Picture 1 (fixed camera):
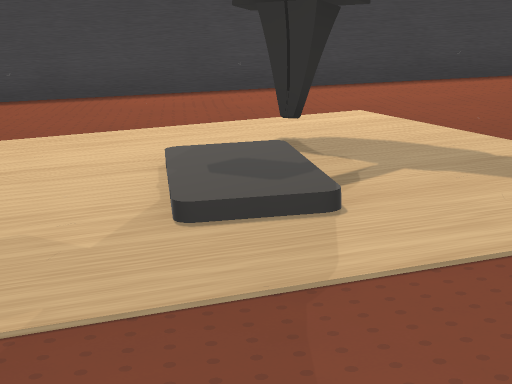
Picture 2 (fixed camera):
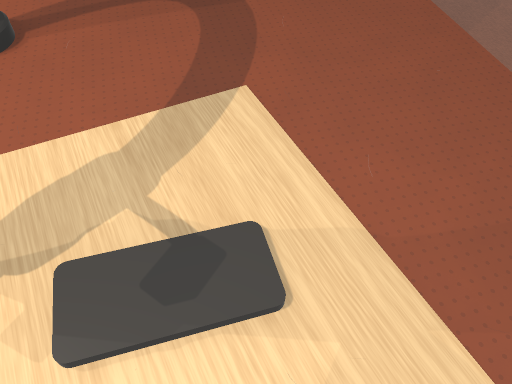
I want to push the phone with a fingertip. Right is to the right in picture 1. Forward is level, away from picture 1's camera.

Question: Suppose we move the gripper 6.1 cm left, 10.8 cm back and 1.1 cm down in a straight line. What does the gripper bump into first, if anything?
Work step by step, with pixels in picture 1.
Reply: Path of the gripper's tip: (290, 118) to (188, 166)
Height above the table: 1.3 cm to 0.3 cm
After 7.3 cm, a finger hits the phone at (238, 142).
Answer: The phone
